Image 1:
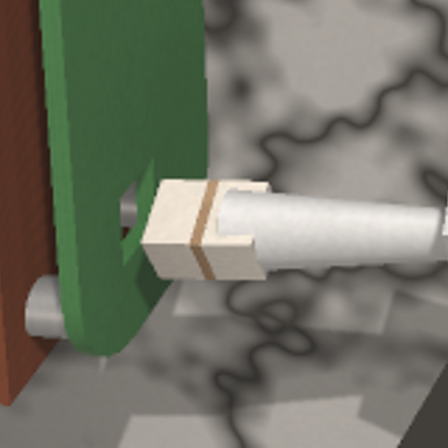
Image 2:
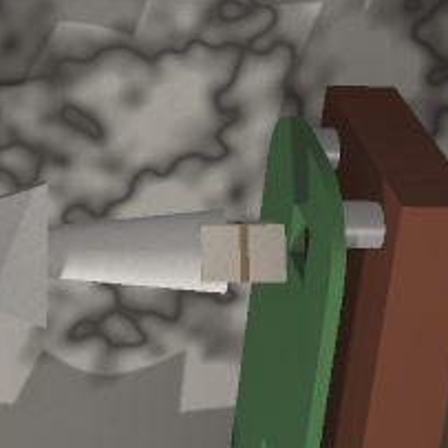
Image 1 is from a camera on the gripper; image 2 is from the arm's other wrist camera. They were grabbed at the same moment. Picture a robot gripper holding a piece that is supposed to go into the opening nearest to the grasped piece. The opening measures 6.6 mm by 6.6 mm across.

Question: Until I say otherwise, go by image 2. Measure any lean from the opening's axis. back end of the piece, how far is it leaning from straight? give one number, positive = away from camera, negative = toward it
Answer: +3°
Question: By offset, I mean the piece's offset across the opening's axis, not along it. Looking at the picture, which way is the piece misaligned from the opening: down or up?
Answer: Down
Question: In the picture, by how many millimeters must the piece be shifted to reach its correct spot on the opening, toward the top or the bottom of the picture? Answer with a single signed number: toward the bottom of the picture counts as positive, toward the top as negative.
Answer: -0.9 mm
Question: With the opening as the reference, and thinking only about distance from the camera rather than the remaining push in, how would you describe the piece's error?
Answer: Closer to the camera than the target
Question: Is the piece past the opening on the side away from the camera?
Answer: No
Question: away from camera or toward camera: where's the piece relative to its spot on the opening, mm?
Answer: toward camera, 1.8 mm
